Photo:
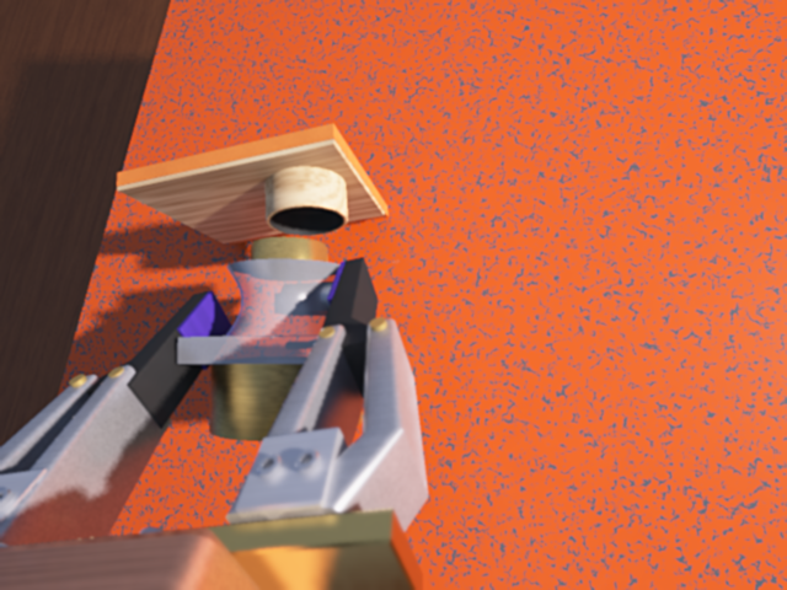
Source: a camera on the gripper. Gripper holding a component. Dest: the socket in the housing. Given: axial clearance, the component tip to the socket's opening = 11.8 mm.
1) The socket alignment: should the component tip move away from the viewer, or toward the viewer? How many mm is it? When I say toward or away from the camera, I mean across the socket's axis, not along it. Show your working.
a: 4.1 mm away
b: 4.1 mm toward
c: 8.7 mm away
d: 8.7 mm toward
Tip at [289, 245], socket at [307, 222]
Gap along the axis ≈ 11.8 mm
Pushed straight in, it lands at [288, 218]
Its miss has a component of 3.8 px toward the viewer
Scale that way ≈ 0.92 px/mm
Offset = 3.8 / 0.92 = 4.1 mm
Final answer: a
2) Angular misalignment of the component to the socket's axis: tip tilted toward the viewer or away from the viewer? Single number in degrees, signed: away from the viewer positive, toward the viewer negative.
-7
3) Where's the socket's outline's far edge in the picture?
[307, 235]
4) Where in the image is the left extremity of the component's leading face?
[253, 244]
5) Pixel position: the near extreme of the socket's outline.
[307, 206]
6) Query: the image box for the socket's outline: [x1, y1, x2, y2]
[269, 206, 344, 235]
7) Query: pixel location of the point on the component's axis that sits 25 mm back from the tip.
[289, 305]
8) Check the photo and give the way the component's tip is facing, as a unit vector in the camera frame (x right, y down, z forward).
[-0.02, -1.00, 0.10]
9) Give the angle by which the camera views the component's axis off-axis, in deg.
78°
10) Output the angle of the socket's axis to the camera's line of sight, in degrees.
68°
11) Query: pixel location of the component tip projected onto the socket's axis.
[308, 248]
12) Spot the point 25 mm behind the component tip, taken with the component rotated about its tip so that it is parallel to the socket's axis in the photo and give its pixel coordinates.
[291, 304]
